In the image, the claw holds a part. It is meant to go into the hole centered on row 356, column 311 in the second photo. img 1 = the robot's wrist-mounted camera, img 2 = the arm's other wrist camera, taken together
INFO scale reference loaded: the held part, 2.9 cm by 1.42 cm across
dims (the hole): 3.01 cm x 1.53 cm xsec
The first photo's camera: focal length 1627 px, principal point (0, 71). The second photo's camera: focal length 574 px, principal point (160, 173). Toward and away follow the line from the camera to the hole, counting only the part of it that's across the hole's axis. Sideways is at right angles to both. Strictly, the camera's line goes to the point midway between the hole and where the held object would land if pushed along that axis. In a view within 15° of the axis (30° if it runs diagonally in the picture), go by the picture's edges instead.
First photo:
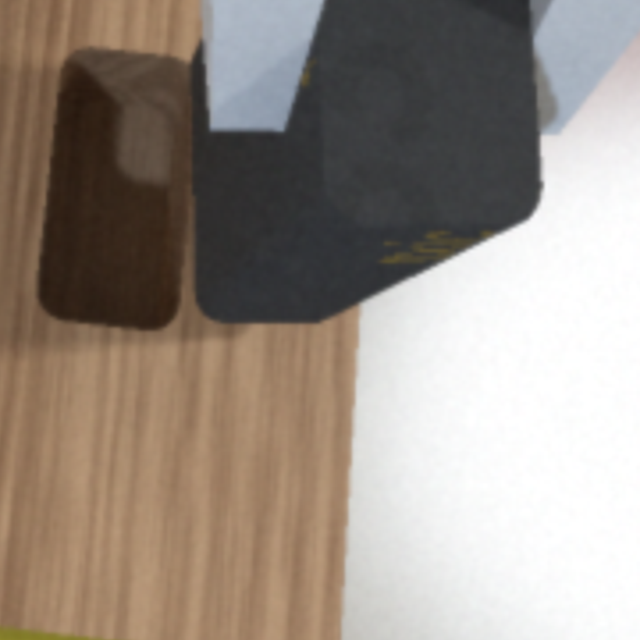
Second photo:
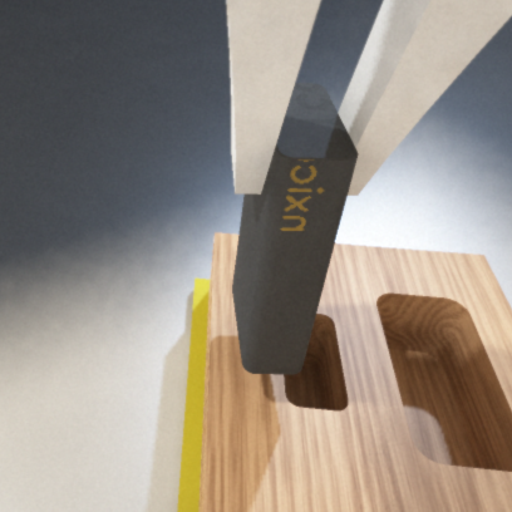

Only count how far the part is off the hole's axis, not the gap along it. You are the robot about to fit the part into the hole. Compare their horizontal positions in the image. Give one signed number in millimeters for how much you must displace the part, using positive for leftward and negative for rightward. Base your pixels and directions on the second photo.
-13 mm

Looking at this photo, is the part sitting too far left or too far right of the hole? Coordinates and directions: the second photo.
It's sitting too far left.

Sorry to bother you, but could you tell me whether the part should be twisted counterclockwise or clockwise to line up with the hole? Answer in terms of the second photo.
Clockwise

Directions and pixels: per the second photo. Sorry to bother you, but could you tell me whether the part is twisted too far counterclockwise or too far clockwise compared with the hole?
Counterclockwise

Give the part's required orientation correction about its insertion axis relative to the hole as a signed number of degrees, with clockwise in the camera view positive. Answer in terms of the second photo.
6°
